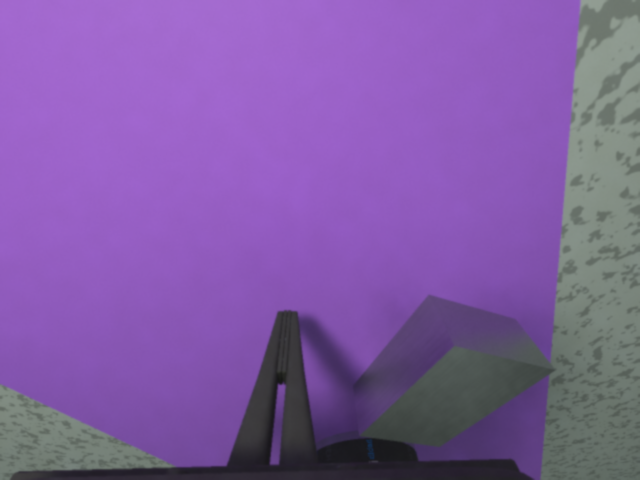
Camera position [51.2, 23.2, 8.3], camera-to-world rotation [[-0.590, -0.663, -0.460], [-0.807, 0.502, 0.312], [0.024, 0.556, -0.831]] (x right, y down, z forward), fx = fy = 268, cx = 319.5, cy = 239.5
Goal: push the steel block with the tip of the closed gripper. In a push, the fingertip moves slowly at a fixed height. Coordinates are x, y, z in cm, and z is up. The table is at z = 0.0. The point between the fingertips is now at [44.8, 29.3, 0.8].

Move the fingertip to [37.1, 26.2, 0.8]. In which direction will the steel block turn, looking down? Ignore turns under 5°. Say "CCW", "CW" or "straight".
straight

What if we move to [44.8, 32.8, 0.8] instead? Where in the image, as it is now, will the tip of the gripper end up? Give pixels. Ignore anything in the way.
[227, 348]

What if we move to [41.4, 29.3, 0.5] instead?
[334, 349]
